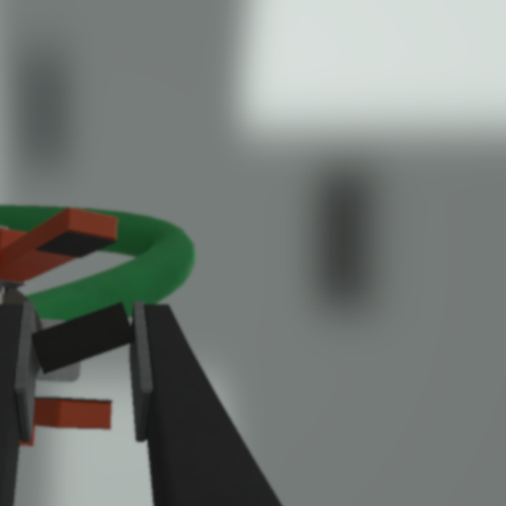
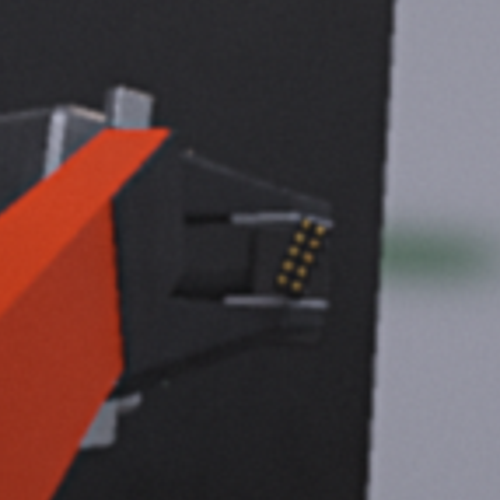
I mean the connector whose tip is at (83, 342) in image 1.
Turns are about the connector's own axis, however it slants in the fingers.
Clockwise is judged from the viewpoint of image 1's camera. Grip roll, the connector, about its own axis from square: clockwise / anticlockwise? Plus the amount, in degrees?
anticlockwise, 19°
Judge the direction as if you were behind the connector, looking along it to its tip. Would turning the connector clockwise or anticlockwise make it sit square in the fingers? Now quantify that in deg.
clockwise, 19°
